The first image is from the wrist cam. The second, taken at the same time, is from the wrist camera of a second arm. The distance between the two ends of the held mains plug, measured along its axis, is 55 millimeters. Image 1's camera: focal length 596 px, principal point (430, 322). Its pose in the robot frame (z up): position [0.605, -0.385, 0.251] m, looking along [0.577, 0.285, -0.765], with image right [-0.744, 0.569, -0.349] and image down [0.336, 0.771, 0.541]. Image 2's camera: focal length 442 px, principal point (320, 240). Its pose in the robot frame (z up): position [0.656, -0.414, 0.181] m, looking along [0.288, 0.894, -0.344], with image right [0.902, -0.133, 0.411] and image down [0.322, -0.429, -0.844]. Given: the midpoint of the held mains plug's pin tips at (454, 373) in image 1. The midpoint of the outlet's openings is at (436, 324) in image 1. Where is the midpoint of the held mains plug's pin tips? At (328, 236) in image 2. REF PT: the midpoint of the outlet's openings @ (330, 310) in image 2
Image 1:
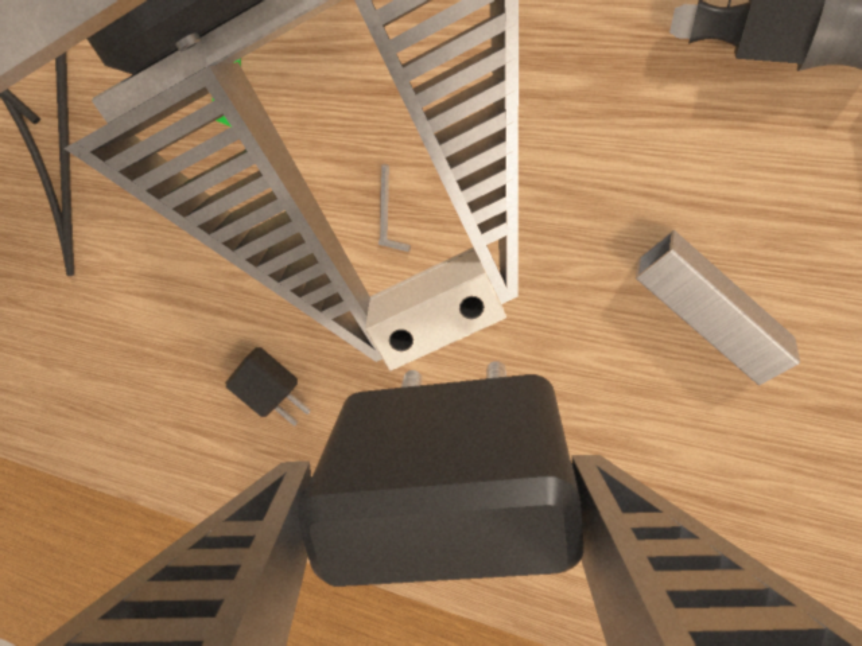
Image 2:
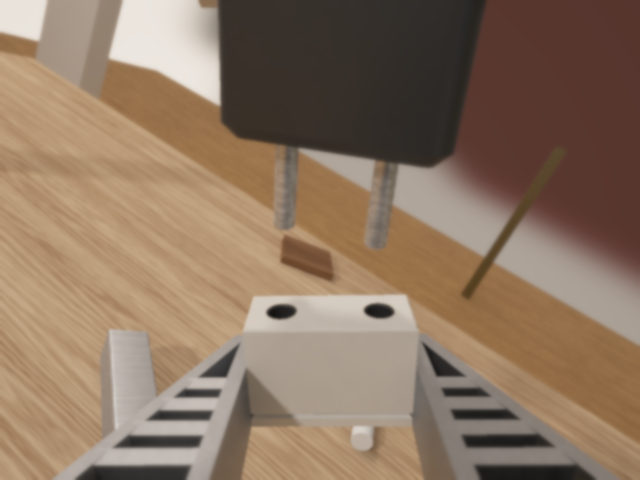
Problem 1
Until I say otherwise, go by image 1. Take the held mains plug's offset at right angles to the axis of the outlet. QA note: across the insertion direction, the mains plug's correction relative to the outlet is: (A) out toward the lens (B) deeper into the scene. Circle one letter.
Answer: A
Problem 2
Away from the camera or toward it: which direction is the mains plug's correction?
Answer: Toward the camera.
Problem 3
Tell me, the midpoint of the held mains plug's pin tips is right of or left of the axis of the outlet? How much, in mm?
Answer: Right, 3 mm
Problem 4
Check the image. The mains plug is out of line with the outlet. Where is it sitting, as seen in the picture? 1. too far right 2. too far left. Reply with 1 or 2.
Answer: 1
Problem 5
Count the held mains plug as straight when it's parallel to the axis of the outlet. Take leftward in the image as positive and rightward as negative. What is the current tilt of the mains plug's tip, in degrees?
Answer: -6°
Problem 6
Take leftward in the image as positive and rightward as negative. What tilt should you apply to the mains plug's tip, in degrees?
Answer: 6°
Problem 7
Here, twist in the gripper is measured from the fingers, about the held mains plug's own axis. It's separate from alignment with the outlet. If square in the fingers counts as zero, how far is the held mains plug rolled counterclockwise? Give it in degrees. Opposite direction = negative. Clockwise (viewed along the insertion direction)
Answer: 7
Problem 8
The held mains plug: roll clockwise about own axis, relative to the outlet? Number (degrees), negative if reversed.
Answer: 17
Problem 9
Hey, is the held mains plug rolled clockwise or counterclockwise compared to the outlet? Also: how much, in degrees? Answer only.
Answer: Clockwise, 17 degrees
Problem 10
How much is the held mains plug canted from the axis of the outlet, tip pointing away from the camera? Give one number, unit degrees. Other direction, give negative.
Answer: 2
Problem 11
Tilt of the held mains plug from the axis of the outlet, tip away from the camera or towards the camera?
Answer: Away
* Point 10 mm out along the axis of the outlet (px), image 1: (438, 341)
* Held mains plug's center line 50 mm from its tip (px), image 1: (439, 524)
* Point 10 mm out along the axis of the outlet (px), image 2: (329, 264)
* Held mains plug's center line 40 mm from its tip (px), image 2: (348, 12)
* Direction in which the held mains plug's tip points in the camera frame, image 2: [-0.07, 0.90, 0.44]
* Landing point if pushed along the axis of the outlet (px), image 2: (328, 292)
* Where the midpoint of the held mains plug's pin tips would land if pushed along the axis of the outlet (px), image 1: (450, 349)
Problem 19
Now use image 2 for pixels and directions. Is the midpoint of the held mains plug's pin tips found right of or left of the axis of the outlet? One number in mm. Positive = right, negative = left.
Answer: 0
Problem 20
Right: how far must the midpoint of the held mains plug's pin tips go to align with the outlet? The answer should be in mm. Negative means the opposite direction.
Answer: 0
